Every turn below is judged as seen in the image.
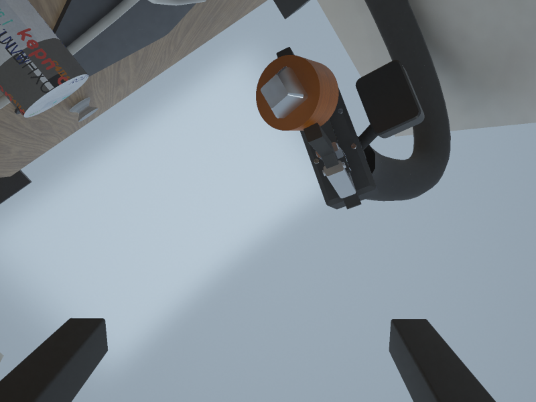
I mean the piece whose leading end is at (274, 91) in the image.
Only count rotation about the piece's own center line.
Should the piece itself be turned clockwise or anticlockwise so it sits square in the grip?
clockwise
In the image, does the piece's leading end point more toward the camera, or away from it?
toward
